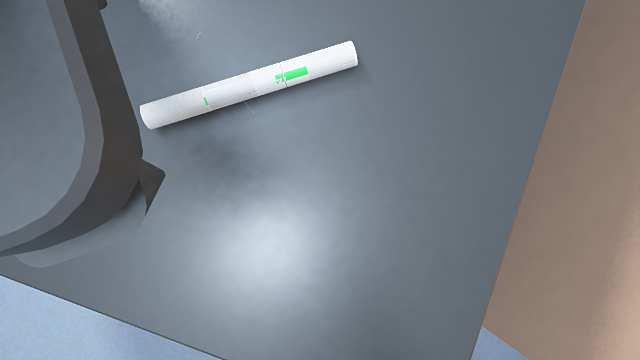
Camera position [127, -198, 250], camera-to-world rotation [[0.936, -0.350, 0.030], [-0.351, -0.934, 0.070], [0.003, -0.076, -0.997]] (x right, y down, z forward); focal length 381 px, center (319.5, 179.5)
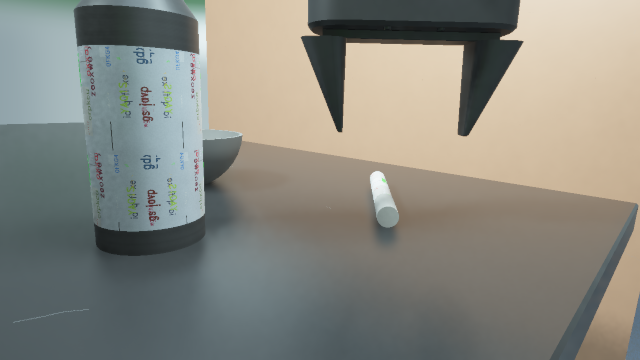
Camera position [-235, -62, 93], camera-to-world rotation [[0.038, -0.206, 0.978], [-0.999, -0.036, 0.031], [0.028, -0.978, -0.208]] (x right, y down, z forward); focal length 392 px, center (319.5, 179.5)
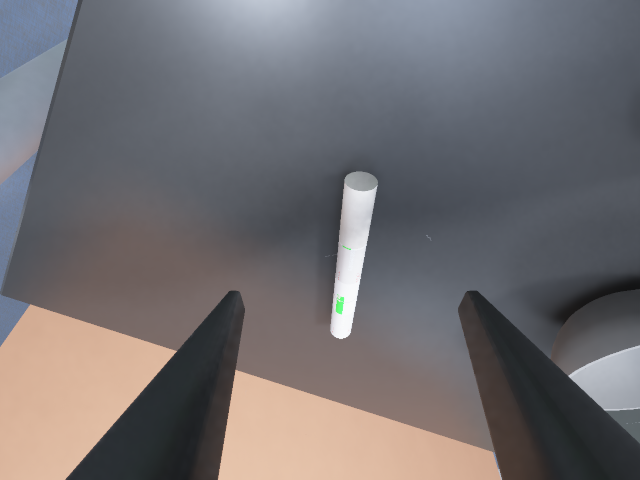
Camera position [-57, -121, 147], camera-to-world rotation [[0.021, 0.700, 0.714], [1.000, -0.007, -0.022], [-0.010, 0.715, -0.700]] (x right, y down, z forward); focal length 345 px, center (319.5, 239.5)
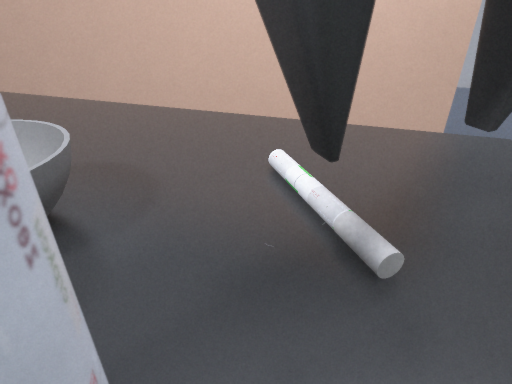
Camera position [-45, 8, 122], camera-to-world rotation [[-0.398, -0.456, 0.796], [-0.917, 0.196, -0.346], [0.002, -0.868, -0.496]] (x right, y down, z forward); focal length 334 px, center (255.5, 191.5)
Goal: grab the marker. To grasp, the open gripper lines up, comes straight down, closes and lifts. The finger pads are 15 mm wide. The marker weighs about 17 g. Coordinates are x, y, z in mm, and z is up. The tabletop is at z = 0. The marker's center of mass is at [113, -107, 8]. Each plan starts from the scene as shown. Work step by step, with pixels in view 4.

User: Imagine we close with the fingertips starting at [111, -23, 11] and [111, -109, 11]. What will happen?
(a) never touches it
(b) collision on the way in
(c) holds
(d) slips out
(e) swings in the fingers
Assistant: Open fingertips: [196, 226] and [324, 196]
Their height above the table: 11 mm
Way in: a finger hits the marker at [320, 186].
Answer: b

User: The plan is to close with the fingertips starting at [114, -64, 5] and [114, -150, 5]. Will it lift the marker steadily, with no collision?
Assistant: Open fingertips: [259, 216] and [368, 189]
Their height above the table: 5 mm
Way in: clear.
The fingers overlap it by 11 mm from their tips.
Width at the pads: 16 mm
Once gripped, the pads press on it head-on.
Weight: about 17 g
Center of mass: [319, 198], 1 mm horizontally from the middle of where it's gripped
The pads can hold that.
Answer: Yes.

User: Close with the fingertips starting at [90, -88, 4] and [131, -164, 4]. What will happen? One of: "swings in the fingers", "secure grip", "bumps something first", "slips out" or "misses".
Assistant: Open fingertips: [313, 229] and [368, 177]
Their height above the table: 4 mm
Way in: clear.
The fingers overlap it by 12 mm from their tips.
Width at the pads: 22 mm
Once gripped, the pads press on it head-on.
Weight: about 17 g
Center of mass: [319, 198], 14 mm horizontally from the middle of where it's gripped
The pads can hold that.
Answer: secure grip

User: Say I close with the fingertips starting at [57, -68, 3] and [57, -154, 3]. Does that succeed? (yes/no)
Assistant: Open fingertips: [314, 275] and [440, 234]
Their height above the table: 3 mm
Way in: clear.
The fingers overlap it by 13 mm from their tips.
Width at the pads: 16 mm
Once gripped, the pads press on it head-on.
Weight: about 17 g
Center of mass: [319, 198], 57 mm horizontally from the middle of where it's gripped
The pads can hold that.
Answer: yes

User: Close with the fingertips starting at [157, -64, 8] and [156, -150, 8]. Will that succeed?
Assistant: Open fingertips: [235, 182] and [335, 162]
Their height above the table: 8 mm
Way in: clear.
The fingers overlap it by 8 mm from their tips.
Width at the pads: 15 mm
Once gripped, the pads press on it about 5° from head-on.
Weight: about 17 g
Center of mass: [319, 198], 43 mm horizontally from the middle of where it's gripped
The pads can hold that.
Answer: Yes.

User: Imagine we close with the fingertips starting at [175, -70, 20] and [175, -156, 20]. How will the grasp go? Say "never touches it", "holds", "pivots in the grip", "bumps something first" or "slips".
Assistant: Open fingertips: [234, 156] and [330, 140]
Their height above the table: 20 mm
Way in: clear.
Between the pads: nothing. They close 4 mm short of it.
Answer: never touches it
